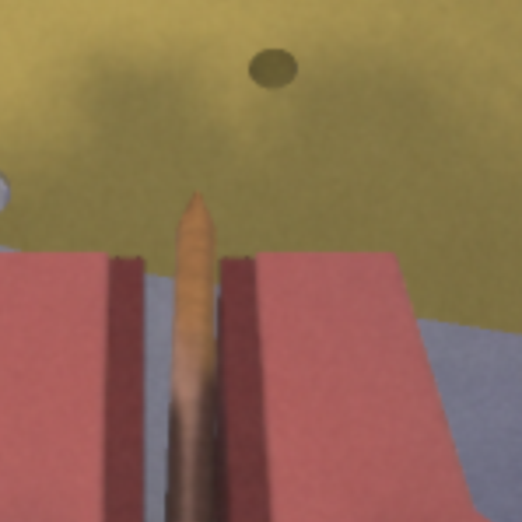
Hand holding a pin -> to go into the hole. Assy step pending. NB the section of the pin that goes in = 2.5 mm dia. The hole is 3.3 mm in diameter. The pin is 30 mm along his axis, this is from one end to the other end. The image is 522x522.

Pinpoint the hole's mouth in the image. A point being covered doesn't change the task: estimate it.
[273, 69]

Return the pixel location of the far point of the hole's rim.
[274, 89]

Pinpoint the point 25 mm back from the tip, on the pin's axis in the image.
[189, 494]

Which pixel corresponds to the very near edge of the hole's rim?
[271, 48]

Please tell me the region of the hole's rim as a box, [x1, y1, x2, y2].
[248, 48, 297, 89]

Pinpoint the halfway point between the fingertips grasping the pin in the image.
[179, 368]

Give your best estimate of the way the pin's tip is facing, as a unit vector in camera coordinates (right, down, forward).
[0.04, -0.57, 0.82]

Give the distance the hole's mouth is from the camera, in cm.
11.9 cm

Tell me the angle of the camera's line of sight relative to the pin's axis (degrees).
38 degrees

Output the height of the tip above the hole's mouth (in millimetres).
10.8 mm

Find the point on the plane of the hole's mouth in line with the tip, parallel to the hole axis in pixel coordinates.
[192, 94]

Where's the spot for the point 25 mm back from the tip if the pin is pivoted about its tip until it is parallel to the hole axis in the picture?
[210, 493]

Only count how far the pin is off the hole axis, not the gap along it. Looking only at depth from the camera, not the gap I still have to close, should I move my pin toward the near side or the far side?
Toward the near side.

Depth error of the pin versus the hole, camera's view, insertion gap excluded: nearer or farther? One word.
farther

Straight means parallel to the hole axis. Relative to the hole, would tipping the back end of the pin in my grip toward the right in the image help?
Yes
